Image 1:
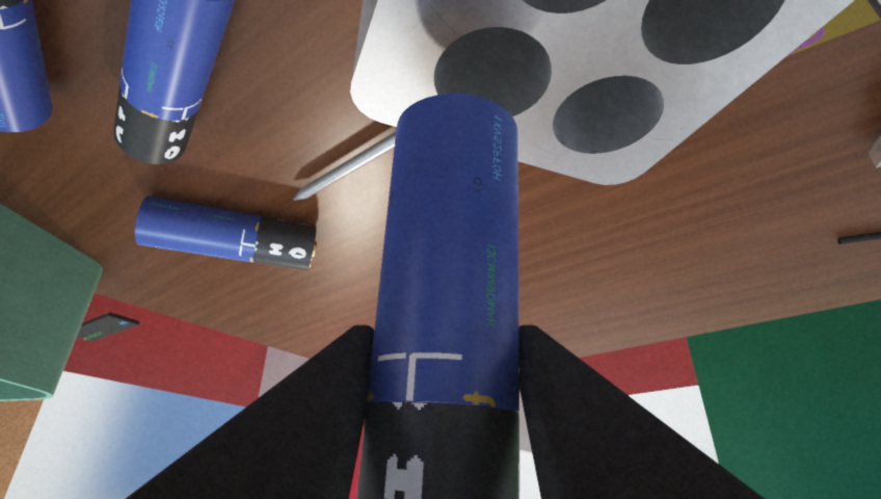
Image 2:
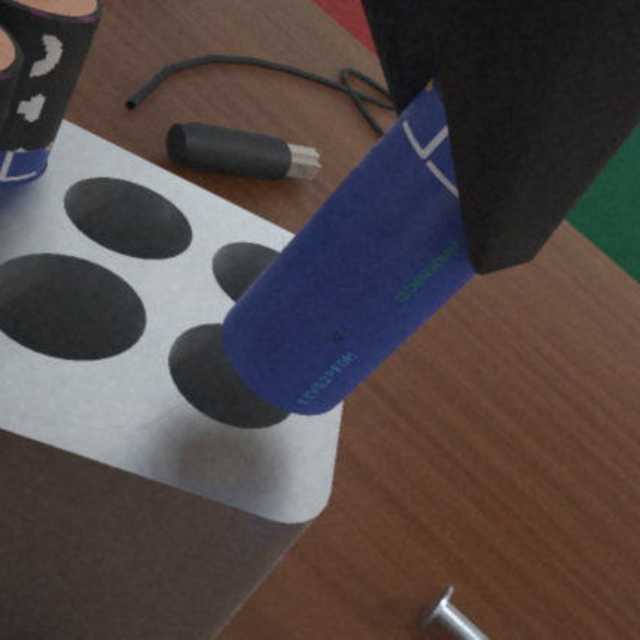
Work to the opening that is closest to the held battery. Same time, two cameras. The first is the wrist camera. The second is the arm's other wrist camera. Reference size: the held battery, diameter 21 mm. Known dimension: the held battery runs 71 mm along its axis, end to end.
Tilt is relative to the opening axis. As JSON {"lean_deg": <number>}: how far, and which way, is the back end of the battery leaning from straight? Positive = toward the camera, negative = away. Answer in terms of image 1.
{"lean_deg": -7}

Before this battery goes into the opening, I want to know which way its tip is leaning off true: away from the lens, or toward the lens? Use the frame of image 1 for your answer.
Toward the lens

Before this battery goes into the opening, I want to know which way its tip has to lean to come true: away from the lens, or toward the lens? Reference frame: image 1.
Away from the lens

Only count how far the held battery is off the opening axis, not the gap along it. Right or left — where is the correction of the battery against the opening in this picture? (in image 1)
Right

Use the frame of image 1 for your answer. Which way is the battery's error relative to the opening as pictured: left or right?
Left

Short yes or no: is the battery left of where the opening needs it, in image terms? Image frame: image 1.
Yes

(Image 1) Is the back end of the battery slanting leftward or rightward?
It slants leftward.
